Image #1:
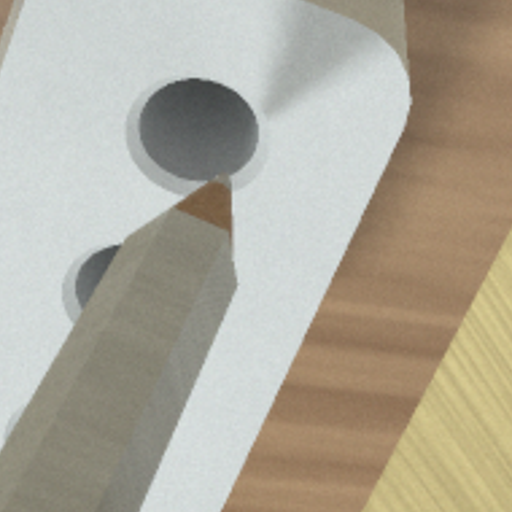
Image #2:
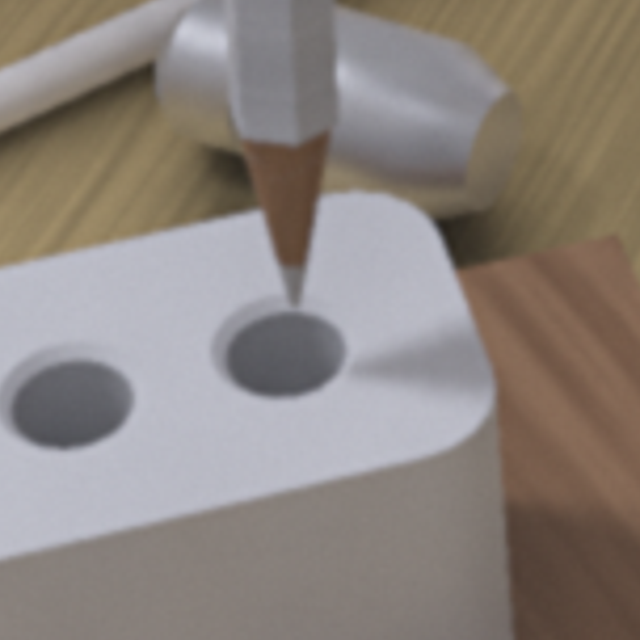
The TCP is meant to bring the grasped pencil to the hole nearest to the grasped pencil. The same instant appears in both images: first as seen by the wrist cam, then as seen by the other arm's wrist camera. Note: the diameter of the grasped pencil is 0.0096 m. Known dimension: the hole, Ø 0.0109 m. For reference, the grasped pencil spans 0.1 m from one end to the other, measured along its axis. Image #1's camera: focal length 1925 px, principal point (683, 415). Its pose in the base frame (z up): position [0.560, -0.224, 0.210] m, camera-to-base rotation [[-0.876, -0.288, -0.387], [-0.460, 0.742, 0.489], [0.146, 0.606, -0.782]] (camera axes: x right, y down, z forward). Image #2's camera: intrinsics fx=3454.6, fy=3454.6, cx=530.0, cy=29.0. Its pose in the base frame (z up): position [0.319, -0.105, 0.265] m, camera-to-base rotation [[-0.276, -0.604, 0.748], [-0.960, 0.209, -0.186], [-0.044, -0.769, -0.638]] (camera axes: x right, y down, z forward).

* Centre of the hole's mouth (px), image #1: (198, 137)
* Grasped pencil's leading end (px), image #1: (225, 177)
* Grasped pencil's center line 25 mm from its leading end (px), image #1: (165, 294)
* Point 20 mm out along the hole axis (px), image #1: (186, 253)
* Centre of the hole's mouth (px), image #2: (284, 345)
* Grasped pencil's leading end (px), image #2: (294, 304)
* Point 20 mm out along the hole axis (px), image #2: (264, 178)
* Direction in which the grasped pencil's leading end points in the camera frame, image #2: [0.01, 0.88, 0.47]
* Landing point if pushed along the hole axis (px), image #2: (301, 362)
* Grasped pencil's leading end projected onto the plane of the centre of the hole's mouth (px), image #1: (228, 138)
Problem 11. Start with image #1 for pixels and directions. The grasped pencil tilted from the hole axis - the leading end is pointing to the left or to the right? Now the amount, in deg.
9.0 deg right
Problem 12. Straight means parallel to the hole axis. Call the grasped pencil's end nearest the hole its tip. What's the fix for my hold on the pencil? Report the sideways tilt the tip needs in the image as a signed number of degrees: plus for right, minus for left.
-9.0°
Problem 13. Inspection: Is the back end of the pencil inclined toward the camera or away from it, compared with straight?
The back end is inclined 7.5° toward the camera.
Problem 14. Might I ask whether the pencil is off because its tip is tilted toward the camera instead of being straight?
No
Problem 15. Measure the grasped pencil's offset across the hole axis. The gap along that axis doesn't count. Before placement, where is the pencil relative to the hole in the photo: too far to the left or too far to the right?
It's too far to the right.
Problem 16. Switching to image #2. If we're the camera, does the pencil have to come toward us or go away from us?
away from us
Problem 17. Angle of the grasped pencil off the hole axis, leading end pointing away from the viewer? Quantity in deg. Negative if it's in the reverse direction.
-11.2
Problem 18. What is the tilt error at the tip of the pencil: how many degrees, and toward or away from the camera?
11.2° toward the camera
